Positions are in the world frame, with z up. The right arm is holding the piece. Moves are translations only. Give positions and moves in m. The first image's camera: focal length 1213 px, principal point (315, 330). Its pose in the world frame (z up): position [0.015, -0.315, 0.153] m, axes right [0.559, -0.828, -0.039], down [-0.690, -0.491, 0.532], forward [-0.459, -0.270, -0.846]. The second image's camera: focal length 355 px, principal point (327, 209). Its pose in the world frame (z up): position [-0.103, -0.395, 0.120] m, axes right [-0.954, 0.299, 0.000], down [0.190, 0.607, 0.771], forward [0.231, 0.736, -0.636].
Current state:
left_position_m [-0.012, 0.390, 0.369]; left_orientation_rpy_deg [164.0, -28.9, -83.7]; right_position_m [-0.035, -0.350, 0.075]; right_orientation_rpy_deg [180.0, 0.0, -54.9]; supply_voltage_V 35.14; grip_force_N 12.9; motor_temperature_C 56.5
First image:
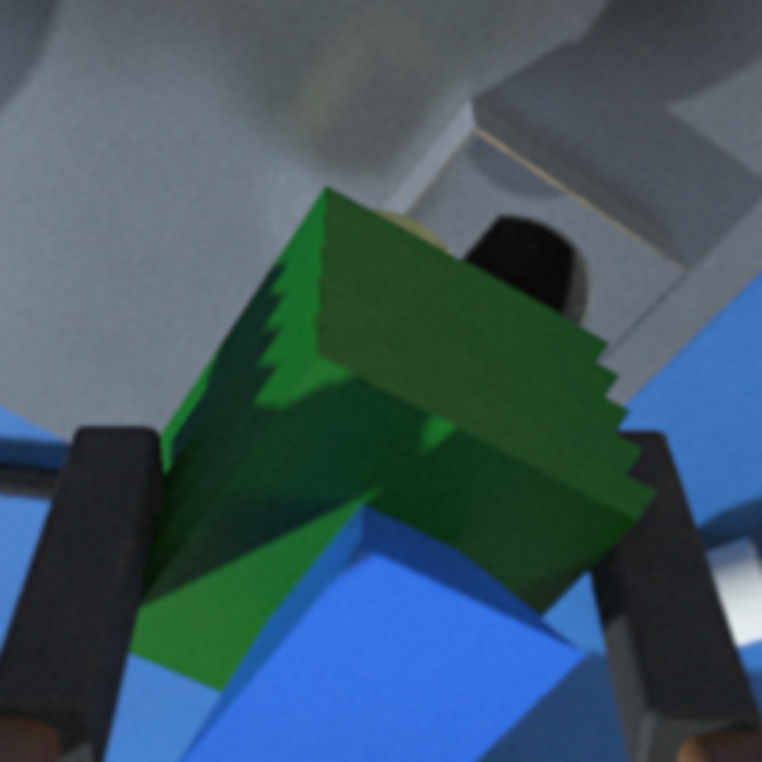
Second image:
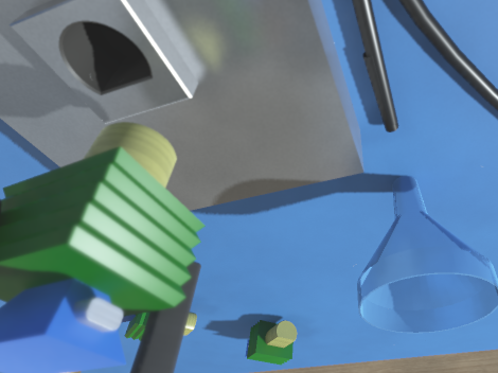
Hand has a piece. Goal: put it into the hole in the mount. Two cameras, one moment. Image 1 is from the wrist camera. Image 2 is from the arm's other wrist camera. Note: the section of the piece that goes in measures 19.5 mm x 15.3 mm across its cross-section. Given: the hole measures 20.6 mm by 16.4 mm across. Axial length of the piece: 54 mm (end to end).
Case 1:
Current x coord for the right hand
-0.035 m
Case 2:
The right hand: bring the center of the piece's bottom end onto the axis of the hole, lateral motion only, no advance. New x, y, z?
[-0.034, -0.368, 0.075]
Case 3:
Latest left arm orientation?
[164.0, -28.9, -83.7]
